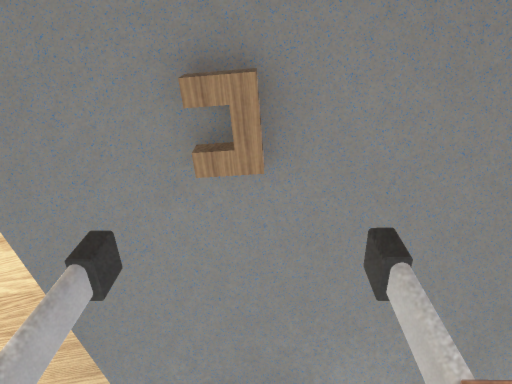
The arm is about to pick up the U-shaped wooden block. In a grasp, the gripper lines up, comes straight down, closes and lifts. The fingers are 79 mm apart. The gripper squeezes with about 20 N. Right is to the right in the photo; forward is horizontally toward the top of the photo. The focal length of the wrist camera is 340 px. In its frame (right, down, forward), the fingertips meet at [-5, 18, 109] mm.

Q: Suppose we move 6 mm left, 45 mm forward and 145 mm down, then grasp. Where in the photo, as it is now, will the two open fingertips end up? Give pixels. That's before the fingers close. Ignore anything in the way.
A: [184, 56] and [307, 52]

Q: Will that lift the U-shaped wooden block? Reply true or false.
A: false

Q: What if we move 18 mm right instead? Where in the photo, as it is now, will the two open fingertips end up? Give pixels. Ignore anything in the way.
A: [174, 250] and [423, 249]

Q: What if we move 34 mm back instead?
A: [135, 324] and [351, 325]
